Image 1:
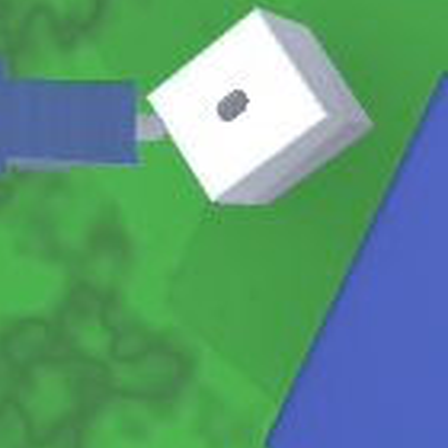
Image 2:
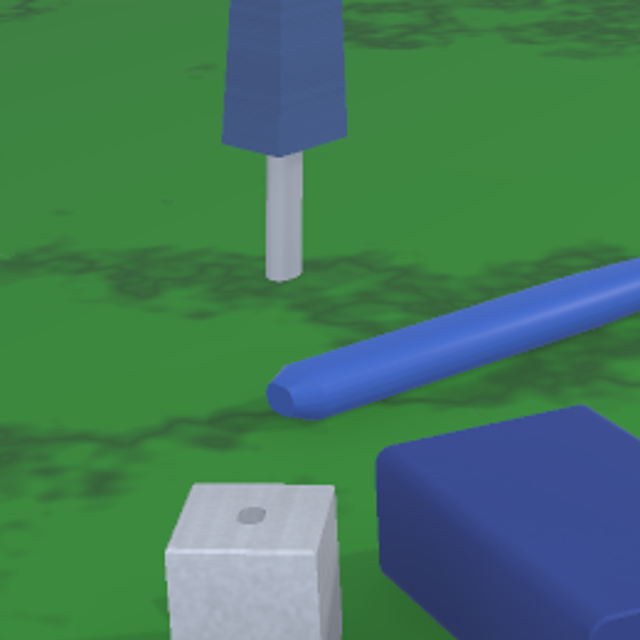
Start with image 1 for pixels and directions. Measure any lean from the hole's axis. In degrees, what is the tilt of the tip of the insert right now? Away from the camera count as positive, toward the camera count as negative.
+3°

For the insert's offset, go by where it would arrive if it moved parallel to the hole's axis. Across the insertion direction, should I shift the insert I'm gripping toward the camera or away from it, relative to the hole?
I should shift it away from the camera.

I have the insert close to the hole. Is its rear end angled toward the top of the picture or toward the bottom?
Bottom

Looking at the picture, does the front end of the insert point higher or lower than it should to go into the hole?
higher

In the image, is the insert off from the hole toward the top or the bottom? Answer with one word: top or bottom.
bottom

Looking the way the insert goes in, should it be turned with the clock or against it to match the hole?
Against it
